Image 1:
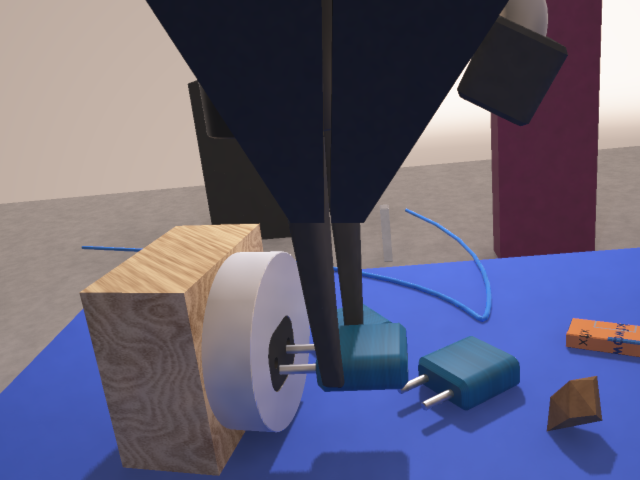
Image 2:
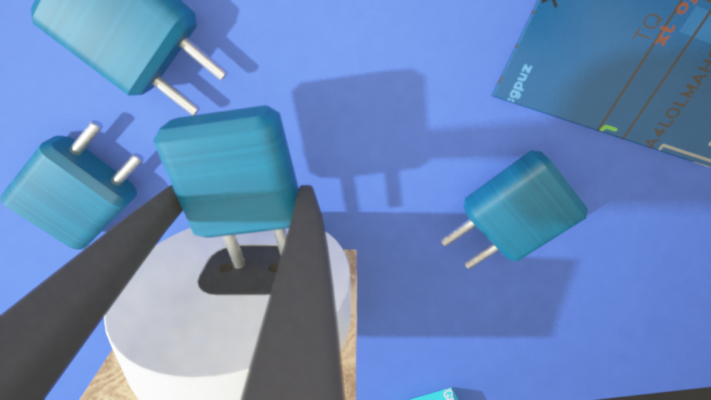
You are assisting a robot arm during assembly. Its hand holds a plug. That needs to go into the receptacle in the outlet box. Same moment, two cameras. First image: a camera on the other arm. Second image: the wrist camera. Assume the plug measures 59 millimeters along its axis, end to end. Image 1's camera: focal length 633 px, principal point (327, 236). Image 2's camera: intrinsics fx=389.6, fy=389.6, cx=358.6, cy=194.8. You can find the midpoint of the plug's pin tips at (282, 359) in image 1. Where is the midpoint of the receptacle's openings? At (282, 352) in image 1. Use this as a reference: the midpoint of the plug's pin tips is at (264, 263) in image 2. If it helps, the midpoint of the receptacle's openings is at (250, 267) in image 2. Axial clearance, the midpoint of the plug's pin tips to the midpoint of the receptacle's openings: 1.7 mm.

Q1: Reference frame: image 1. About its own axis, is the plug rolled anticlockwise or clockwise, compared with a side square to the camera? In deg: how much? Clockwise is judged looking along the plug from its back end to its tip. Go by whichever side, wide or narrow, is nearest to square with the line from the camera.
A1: 29 degrees anticlockwise

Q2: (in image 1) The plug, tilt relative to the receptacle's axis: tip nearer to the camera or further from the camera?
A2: nearer

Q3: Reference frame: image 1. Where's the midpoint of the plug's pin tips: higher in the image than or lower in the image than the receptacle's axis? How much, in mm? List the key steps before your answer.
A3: Tip at (282, 359), receptacle at (282, 352)
Gap along the axis ≈ 1.7 mm
Pushed straight in, it lands at (279, 359)
Its miss has a component of 6.8 px toward the bottom of the picture
Scale that way ≈ 2.13 px/mm
Offset = 6.8 / 2.13 = 3.2 mm
=> 3.2 mm lower

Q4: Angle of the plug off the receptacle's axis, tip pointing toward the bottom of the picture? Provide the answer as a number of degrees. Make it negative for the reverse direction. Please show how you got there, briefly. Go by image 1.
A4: Tip at (282, 359)
50 mm back along its center line: (388, 354)
If it were straight, that would be at (386, 363)
The difference has a component of 8.2 px toward the top of the picture
At about 2.22 px/mm, that's 8.2 / 2.22 = 3.7 mm
Its back end leans asin(3.7 / 50) = 4° that way, so its tip points toward the bottom of the picture
=> 4

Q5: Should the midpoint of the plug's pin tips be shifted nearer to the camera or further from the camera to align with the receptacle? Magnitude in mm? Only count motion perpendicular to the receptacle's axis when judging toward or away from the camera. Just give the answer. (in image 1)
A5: 4.1 mm further
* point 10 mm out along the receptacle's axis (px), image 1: (302, 353)
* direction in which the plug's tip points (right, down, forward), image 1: [-0.99, 0.07, 0.13]
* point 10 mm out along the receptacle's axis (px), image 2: (247, 246)
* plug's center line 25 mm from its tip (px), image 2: (245, 208)
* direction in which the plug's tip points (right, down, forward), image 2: [0.14, 0.86, 0.49]
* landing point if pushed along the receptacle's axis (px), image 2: (264, 266)
